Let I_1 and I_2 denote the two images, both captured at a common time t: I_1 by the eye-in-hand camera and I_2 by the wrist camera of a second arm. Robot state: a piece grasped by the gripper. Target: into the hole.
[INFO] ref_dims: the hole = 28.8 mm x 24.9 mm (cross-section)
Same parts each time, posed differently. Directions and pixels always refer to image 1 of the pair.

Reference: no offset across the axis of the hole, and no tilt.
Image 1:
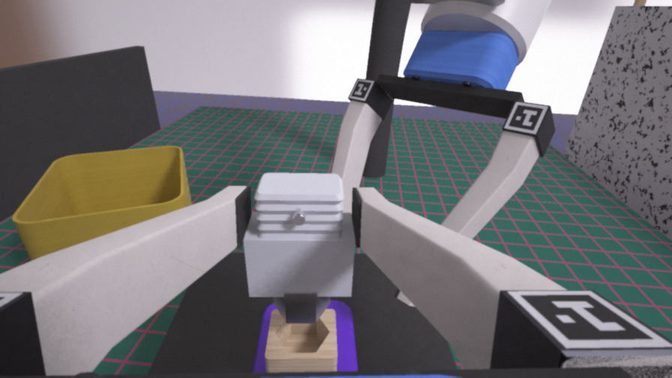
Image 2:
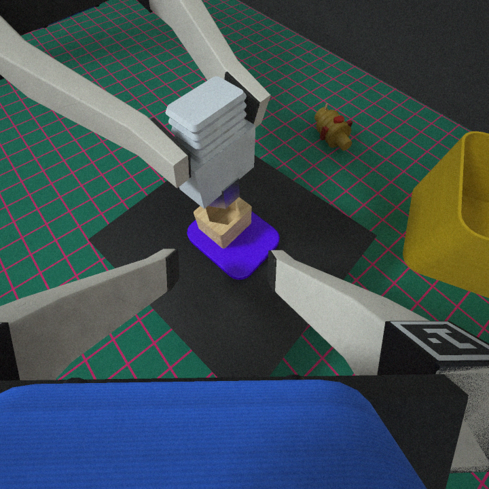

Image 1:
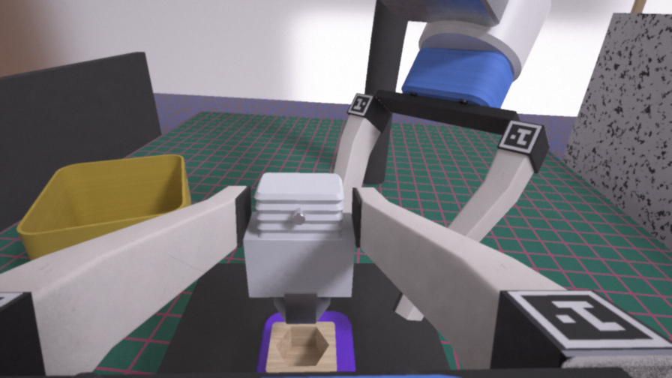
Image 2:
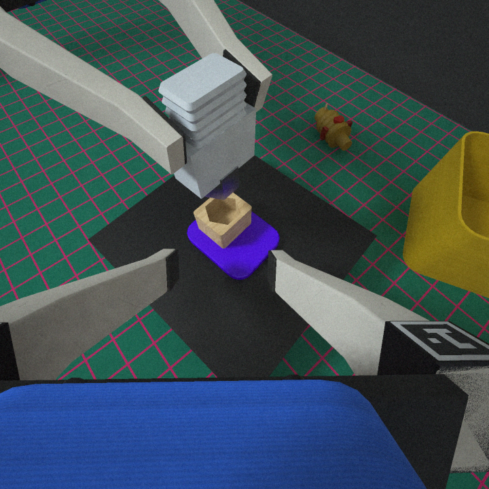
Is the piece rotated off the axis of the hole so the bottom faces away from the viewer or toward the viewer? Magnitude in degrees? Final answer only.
0°

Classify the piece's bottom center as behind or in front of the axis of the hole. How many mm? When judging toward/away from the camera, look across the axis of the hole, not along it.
in front, 0.2 mm

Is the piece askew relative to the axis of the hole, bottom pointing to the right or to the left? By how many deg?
0°

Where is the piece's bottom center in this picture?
(302, 305)

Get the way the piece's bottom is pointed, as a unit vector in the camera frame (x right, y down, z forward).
[-0.03, 0.89, 0.45]

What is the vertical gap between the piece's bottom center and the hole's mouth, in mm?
29.1 mm

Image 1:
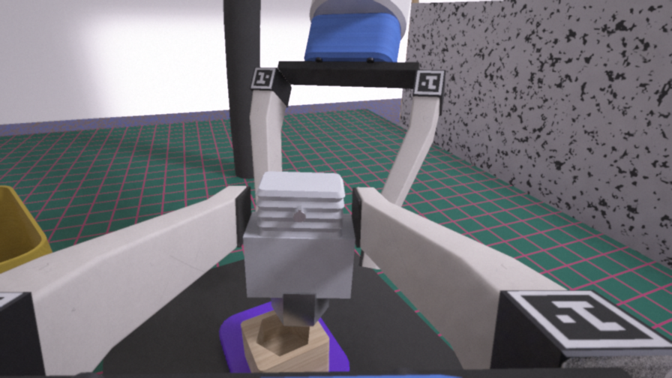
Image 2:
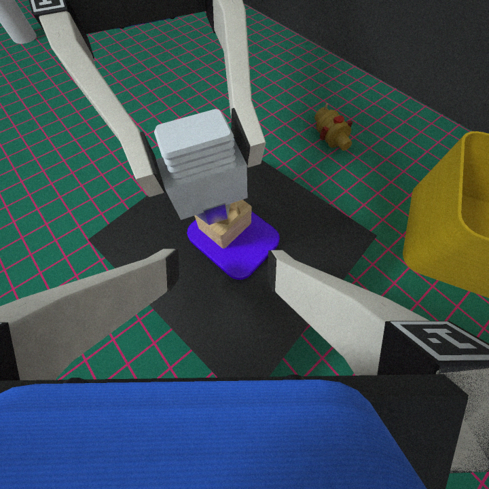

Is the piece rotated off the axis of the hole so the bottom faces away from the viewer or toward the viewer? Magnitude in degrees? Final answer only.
toward, 2°

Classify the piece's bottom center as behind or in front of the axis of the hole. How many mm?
behind, 3.5 mm

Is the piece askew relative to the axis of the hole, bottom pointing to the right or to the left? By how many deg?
left, 2°

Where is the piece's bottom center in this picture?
(300, 308)

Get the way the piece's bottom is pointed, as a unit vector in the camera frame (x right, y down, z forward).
[-0.05, 0.91, 0.41]

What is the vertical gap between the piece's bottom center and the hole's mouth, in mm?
10.7 mm
